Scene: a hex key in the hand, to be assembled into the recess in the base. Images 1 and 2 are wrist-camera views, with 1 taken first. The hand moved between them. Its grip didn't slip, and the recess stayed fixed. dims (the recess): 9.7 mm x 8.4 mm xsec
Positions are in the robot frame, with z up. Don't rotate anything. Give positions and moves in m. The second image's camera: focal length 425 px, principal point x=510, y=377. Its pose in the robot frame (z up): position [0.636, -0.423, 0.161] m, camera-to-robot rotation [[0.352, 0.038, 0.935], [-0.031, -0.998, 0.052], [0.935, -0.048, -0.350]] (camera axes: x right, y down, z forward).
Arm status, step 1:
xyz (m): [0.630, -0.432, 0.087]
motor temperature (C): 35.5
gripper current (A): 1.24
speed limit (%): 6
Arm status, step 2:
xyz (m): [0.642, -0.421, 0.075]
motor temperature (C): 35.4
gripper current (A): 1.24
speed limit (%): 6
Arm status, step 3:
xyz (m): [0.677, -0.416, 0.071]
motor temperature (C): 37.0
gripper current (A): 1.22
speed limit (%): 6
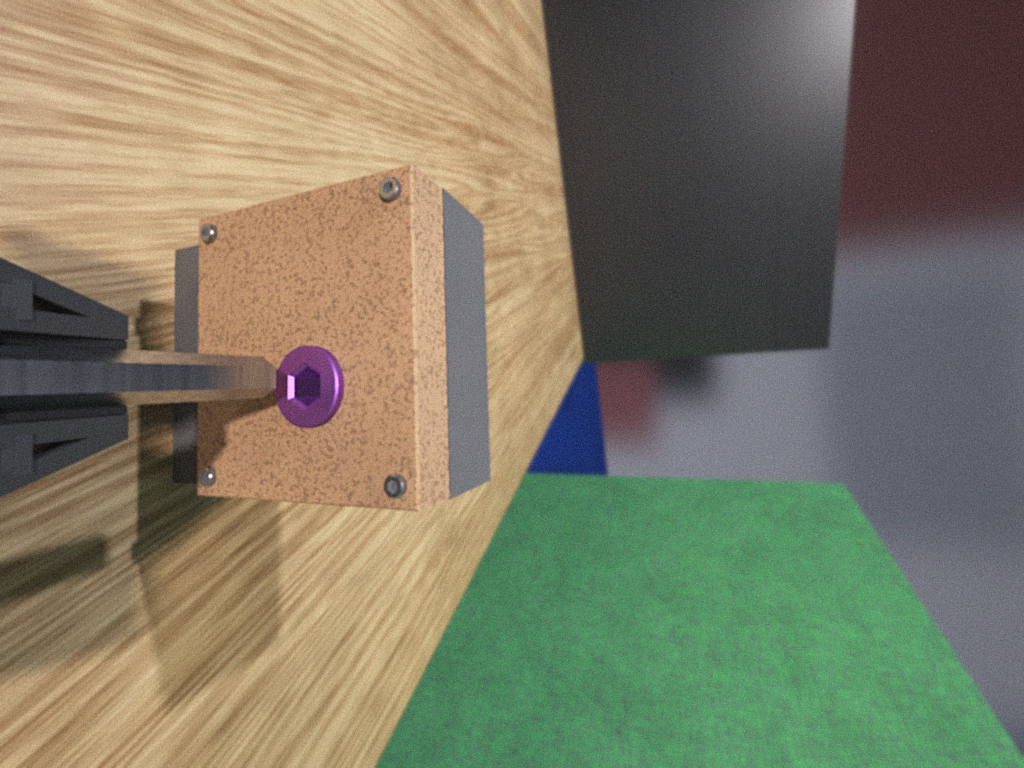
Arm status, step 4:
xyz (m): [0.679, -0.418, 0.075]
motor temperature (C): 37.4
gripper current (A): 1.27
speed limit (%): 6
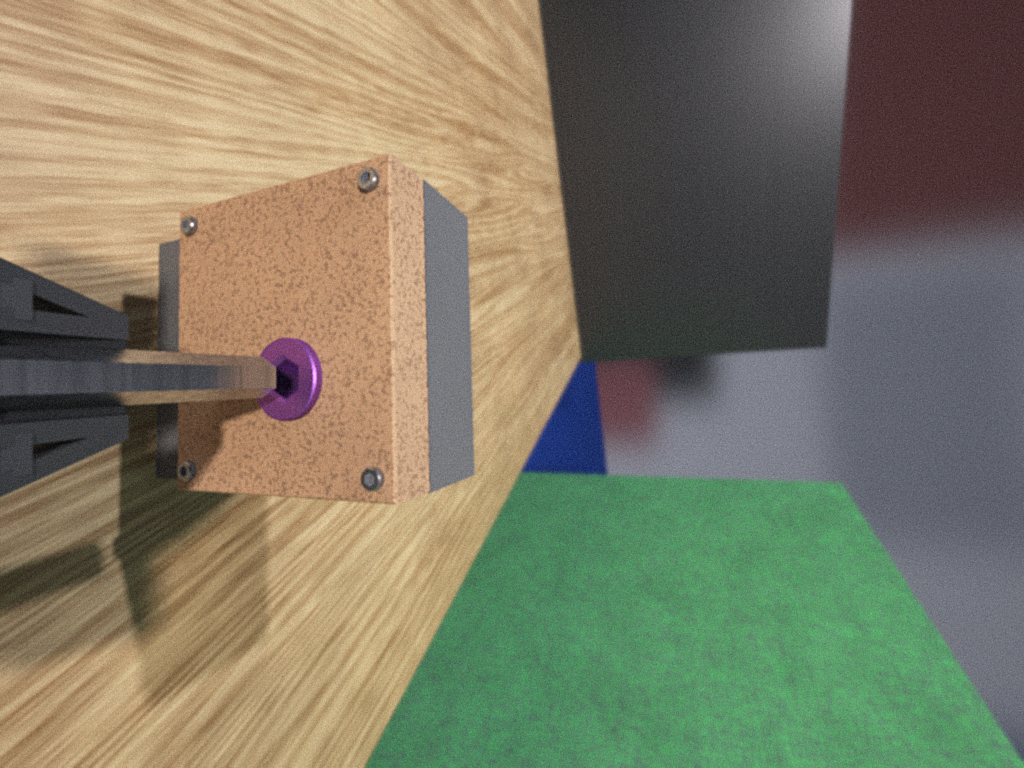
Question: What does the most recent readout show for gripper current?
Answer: 1.27 A
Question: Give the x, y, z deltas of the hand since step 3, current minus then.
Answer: [0.002, -0.002, 0.004]
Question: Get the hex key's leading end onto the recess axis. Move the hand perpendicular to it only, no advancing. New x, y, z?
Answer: [0.679, -0.418, 0.073]
